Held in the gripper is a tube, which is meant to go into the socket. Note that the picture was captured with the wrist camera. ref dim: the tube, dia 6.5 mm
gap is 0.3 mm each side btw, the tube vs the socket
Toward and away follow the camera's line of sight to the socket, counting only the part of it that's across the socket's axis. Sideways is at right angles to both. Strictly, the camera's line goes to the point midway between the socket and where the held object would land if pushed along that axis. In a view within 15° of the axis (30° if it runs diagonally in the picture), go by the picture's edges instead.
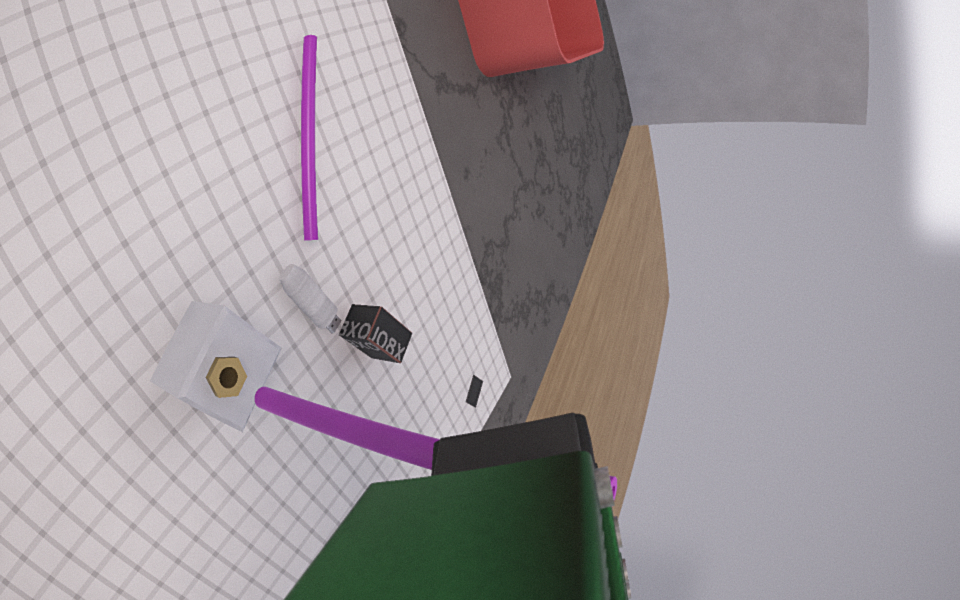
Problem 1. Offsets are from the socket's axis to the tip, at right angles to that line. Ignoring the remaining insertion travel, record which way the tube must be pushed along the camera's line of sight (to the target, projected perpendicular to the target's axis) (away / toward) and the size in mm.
Away, 0.9 mm
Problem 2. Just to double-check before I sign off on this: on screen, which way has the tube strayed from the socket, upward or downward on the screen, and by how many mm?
Downward, 1.9 mm
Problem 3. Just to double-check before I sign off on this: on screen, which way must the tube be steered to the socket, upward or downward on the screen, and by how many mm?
Upward, 1.9 mm
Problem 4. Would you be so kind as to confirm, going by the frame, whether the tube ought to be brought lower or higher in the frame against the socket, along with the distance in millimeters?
Higher, 1.9 mm
